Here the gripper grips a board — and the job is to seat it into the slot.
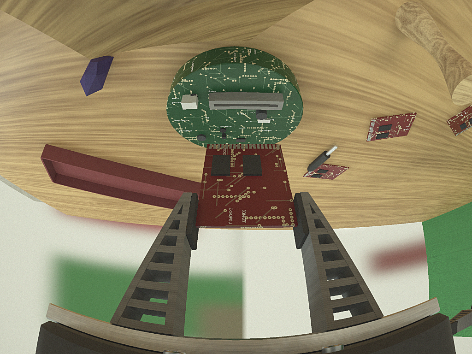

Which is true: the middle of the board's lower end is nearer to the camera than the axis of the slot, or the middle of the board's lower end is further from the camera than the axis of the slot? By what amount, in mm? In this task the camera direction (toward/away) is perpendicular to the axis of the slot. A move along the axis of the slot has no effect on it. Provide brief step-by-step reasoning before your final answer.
Leading end at (243, 144), slot at (246, 105)
Gap along the axis ≈ 29.1 mm
Pushed straight in, it lands at (242, 103)
Its miss has a component of 2.1 px nearer to the camera
Scale that way ≈ 1.13 px/mm
Offset = 2.1 / 1.13 = 1.9 mm
So: 1.9 mm nearer

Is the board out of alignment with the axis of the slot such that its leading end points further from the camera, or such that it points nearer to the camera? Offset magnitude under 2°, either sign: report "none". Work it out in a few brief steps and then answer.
If it were straight, the board would be seen about 58° from end-on
It's seen about 37° from end-on
Its back end leans 58 - 37 = 21° nearer to the camera, so its leading end points further from the camera
So: further

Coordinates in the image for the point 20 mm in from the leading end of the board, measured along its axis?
(245, 172)

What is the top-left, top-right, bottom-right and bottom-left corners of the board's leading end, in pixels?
(207, 143), (280, 144), (279, 146), (207, 146)

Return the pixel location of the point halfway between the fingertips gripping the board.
(246, 202)

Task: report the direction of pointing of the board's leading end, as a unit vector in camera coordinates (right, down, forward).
[0.00, -0.71, 0.70]

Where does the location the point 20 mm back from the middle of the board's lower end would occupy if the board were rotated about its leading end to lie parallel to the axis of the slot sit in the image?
(244, 181)
